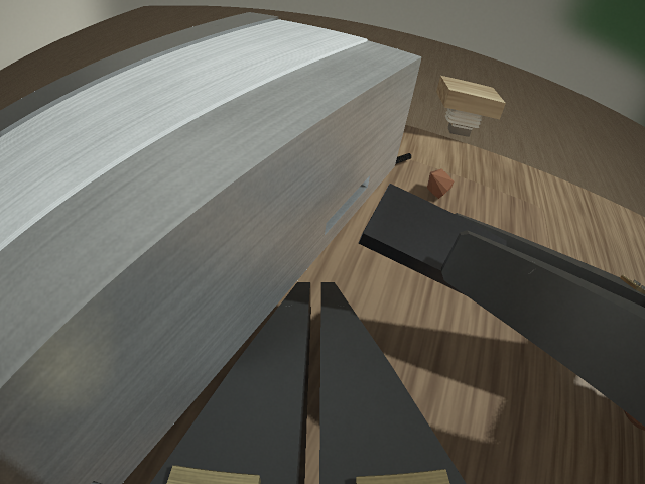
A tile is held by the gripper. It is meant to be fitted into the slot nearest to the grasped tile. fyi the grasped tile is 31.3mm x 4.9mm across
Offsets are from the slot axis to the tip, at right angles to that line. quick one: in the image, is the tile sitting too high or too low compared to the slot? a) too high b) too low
a

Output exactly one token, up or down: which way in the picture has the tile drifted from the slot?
up

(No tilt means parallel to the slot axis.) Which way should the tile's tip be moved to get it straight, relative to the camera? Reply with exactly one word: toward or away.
away
